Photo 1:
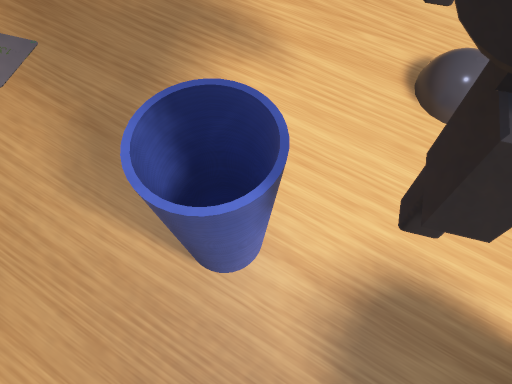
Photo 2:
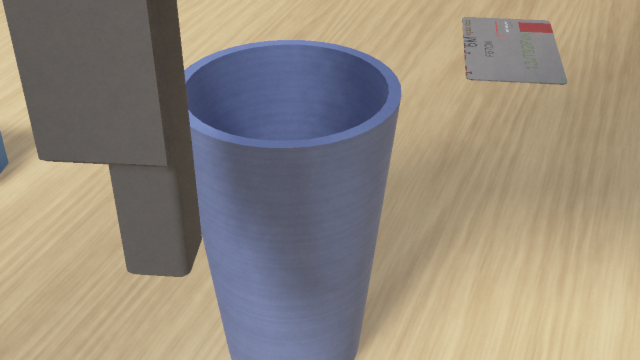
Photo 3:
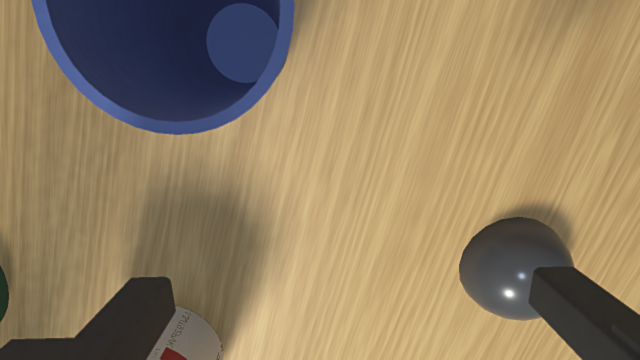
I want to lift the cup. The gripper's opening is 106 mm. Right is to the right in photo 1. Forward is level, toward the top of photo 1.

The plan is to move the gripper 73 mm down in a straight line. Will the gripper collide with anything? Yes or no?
No
